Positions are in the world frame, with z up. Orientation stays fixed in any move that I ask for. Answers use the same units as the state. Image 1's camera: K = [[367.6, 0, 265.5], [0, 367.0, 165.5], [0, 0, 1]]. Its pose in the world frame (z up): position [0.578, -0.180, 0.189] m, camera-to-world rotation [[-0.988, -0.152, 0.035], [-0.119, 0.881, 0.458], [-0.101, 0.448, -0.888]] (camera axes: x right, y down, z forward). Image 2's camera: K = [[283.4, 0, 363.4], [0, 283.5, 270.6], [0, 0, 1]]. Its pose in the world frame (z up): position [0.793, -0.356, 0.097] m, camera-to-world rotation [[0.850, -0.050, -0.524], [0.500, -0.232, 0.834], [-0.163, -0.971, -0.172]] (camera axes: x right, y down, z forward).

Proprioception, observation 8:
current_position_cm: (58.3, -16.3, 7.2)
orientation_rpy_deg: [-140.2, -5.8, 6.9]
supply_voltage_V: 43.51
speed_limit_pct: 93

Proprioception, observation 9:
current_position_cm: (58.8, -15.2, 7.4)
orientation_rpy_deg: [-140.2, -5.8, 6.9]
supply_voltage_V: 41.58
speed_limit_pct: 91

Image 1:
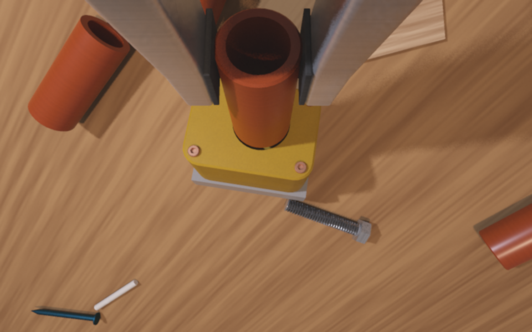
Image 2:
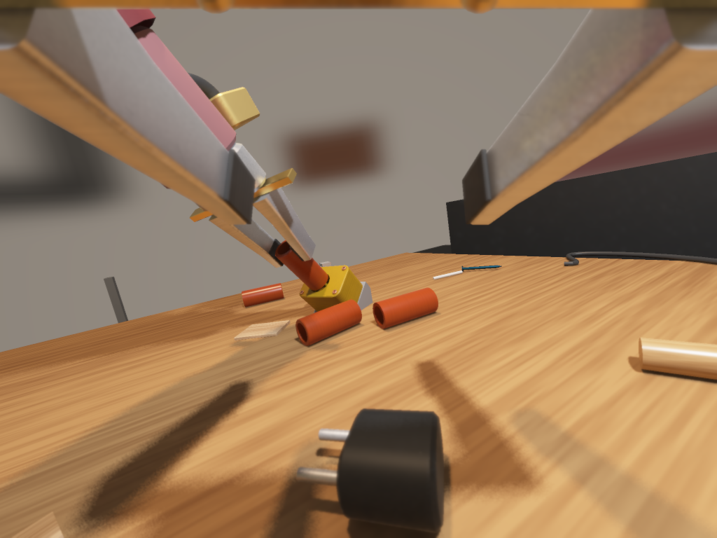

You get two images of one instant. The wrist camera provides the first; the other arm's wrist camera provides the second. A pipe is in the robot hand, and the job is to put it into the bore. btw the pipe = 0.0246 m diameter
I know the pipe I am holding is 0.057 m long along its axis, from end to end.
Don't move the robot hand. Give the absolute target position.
(58.8, -15.2, 7.4)
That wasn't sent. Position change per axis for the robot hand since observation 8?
(0.5, 1.1, 0.2)
